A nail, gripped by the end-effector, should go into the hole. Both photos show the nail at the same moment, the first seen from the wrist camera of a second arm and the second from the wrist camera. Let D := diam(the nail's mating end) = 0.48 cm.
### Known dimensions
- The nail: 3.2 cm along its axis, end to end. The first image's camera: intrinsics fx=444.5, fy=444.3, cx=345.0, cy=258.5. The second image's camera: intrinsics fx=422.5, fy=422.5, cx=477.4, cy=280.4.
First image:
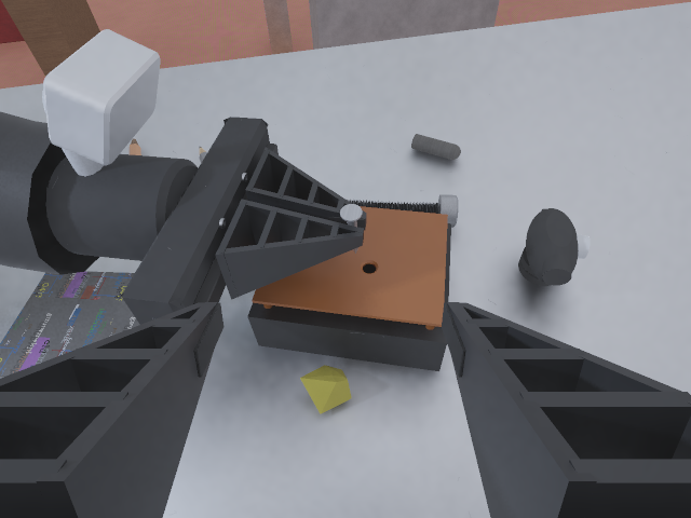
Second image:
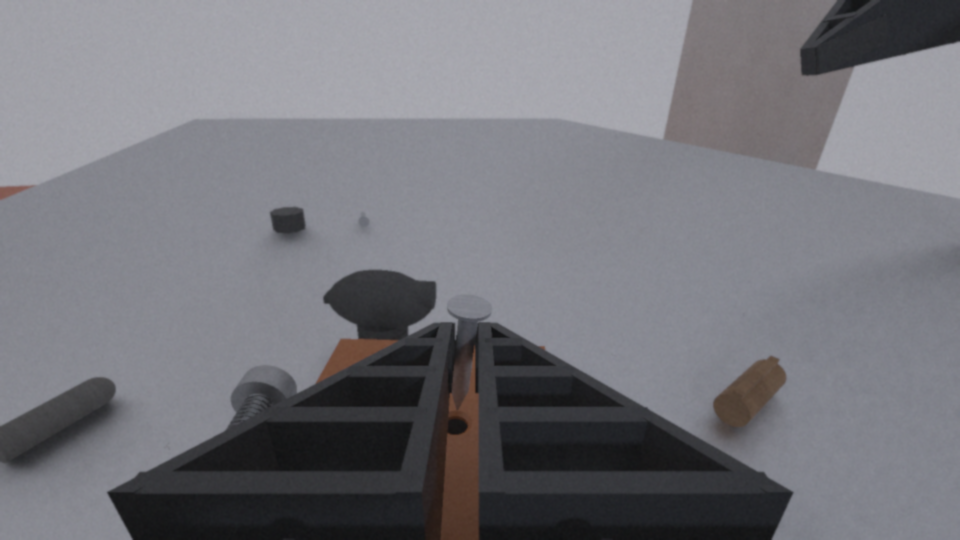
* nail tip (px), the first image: (355, 252)
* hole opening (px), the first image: (369, 266)
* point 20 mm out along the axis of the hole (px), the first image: (369, 242)
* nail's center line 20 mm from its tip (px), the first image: (352, 228)
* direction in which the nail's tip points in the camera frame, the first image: [0.09, 0.58, 0.81]
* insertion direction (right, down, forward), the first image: [0.04, 0.64, 0.77]
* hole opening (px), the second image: (455, 422)
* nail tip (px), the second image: (457, 409)
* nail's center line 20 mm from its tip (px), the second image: (464, 349)
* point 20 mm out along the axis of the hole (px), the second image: (455, 367)
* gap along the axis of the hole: 11.8 mm
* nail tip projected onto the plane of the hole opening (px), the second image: (457, 441)
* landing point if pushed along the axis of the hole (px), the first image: (356, 266)
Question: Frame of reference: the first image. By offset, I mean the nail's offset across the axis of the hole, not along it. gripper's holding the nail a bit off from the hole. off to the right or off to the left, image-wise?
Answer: to the left
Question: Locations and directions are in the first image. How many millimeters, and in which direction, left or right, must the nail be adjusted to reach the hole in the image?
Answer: 7.2 mm, right
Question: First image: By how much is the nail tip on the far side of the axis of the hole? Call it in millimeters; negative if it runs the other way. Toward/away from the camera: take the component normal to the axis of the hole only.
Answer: +0.2
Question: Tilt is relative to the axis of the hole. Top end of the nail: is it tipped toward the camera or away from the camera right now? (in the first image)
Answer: toward
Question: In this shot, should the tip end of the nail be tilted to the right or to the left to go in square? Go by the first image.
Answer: It should be tilted to the left.
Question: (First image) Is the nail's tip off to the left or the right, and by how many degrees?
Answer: The right, 3°
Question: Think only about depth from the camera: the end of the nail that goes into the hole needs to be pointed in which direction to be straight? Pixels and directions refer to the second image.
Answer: Toward the camera
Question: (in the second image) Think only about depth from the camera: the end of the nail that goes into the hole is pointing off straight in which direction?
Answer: Away from the camera
